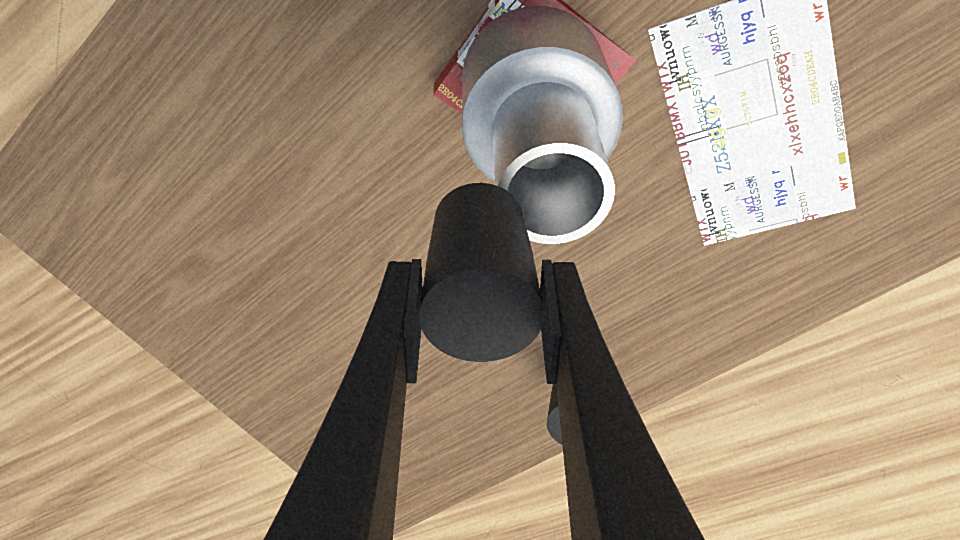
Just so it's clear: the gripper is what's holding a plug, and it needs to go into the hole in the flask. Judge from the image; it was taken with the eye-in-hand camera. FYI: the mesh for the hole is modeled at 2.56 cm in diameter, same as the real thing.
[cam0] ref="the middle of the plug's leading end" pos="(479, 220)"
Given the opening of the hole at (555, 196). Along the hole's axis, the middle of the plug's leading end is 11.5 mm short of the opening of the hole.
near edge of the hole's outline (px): (552, 153)
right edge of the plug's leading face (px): (523, 216)
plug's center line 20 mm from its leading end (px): (480, 270)
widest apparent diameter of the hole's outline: 98 px
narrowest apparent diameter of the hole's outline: 82 px
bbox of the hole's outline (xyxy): [506, 153, 604, 235]
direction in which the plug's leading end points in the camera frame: [-0.02, -0.63, 0.78]
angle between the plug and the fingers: 1.5°
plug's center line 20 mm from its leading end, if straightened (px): (480, 270)

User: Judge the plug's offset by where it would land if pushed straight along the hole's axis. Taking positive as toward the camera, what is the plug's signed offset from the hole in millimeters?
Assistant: +2.7 mm

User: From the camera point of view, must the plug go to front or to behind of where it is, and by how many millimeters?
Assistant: To behind, 2.7 mm
